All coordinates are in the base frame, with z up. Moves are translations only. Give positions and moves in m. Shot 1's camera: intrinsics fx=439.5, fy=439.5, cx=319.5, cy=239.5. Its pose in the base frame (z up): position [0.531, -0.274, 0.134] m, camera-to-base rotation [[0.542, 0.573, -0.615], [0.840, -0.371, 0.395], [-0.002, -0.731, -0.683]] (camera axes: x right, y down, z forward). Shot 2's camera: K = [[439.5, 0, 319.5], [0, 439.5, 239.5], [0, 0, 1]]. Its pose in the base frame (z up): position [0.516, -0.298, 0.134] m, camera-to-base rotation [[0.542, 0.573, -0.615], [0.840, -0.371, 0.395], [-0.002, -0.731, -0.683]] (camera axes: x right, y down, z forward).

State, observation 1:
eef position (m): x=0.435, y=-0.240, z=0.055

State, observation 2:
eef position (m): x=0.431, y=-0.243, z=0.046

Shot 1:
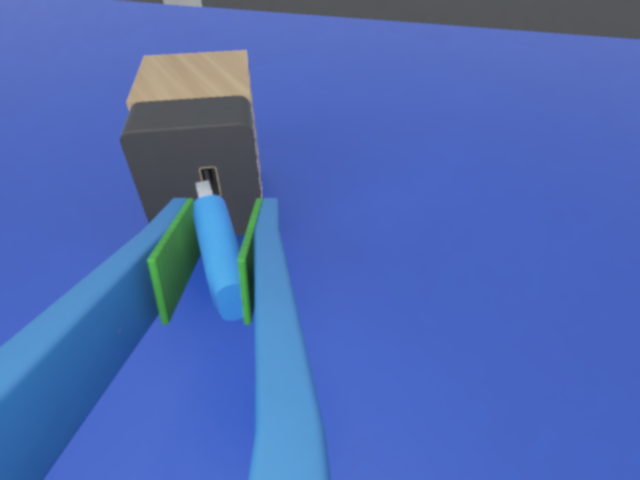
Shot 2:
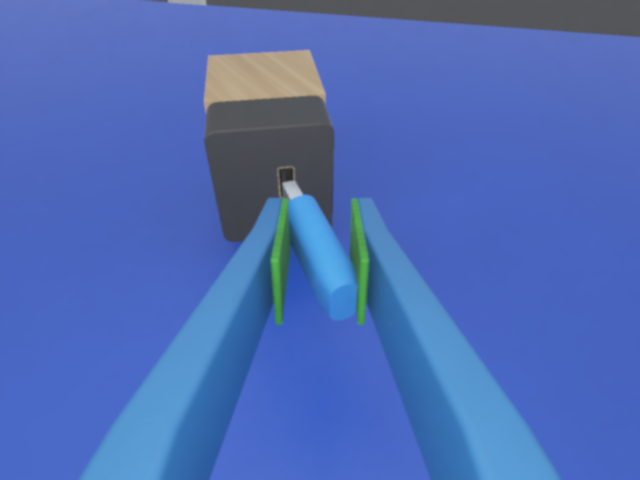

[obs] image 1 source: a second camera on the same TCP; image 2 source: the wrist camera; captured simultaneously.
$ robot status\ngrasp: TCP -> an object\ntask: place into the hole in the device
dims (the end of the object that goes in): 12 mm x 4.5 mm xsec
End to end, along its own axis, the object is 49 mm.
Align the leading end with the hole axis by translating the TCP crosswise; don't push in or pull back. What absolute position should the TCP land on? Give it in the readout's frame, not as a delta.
x=0.431, y=-0.243, z=0.040
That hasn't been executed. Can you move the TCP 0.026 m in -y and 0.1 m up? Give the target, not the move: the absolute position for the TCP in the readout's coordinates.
x=0.431, y=-0.269, z=0.146
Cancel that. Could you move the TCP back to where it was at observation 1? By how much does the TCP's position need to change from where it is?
x=0.004, y=0.003, z=0.009
